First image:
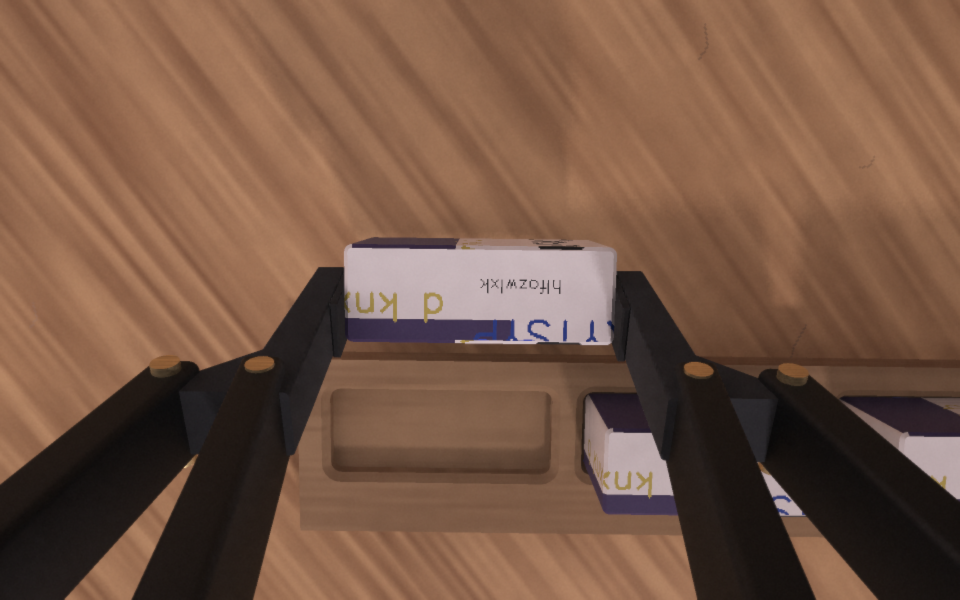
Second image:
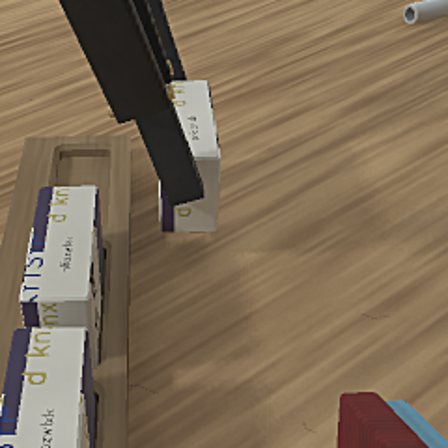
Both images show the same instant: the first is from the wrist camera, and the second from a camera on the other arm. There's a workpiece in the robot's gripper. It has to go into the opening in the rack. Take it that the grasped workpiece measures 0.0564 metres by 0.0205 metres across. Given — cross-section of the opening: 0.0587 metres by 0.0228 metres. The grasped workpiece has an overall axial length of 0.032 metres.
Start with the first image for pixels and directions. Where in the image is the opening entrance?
[440, 434]
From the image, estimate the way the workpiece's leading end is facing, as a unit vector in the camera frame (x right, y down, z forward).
[0.00, -0.13, 0.99]
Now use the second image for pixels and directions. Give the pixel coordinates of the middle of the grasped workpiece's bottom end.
[185, 188]
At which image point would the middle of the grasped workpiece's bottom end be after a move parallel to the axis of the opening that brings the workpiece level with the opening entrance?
[185, 195]
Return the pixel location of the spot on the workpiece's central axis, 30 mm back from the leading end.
[186, 121]
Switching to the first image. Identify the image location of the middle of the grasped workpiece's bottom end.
[480, 279]
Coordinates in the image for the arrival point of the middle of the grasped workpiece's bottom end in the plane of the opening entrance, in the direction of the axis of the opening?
[480, 278]
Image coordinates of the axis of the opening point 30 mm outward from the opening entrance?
[433, 476]
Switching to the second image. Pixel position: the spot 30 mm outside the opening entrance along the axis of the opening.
[75, 119]
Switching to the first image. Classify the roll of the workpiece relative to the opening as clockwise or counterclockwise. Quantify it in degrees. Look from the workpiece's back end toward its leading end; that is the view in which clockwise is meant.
0°
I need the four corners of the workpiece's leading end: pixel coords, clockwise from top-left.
[370, 240], [590, 243], [588, 318], [371, 315]
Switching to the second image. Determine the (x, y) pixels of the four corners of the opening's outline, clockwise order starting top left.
[59, 146], [111, 144], [107, 228], [46, 229]
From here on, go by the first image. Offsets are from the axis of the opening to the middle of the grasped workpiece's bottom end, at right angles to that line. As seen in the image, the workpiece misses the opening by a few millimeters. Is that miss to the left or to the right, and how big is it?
To the right, 10.4 mm
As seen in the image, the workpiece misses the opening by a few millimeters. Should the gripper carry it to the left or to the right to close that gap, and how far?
To the left, 10.4 mm
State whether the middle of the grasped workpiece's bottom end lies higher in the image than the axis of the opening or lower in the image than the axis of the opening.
Higher
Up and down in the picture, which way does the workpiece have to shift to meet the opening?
Down
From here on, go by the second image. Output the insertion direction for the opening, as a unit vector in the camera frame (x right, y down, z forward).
[0.05, 0.79, 0.61]
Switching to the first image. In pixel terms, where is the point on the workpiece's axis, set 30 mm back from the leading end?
[480, 294]
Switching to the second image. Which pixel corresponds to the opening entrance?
[81, 183]
